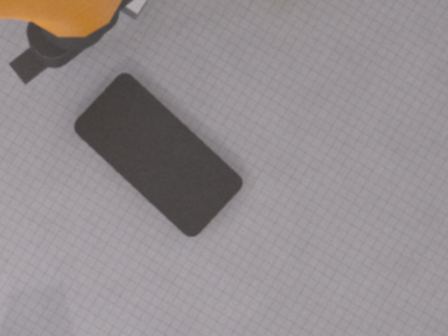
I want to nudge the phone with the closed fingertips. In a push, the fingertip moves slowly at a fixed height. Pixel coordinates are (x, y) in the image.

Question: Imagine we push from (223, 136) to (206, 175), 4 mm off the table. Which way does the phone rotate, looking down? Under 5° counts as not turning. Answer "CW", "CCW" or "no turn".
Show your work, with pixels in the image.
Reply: In the image, it goes mostly down.
The center of mass is at (157, 154).
The push's line passes right of the center of mass.
Pushing down, right of the center of mass, turns it clockwise.
Answer: CW
